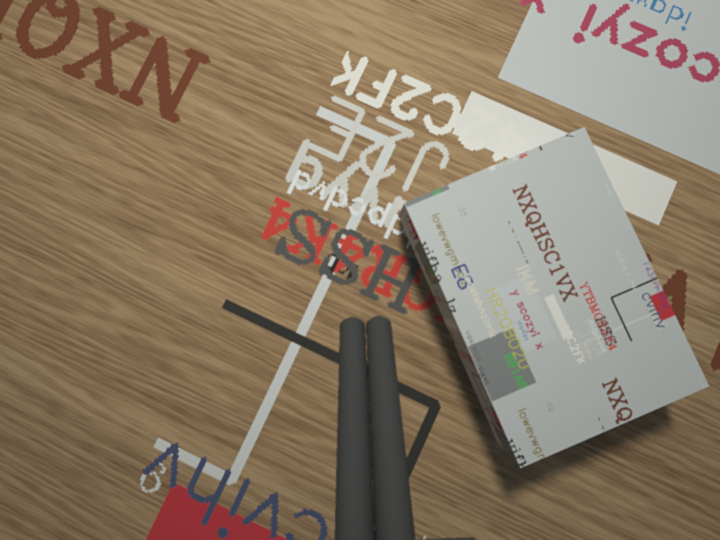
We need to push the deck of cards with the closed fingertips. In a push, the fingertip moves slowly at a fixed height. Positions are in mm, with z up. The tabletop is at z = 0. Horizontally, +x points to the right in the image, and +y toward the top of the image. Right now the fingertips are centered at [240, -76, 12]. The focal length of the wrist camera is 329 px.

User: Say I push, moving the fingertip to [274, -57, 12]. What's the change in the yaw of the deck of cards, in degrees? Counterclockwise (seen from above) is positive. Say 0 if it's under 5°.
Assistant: -16

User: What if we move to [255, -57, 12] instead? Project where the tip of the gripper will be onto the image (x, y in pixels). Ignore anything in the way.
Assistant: [412, 270]

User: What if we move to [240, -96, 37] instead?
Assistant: [366, 423]

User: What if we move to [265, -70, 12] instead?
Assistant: [443, 309]

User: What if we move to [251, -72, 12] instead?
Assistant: [399, 317]
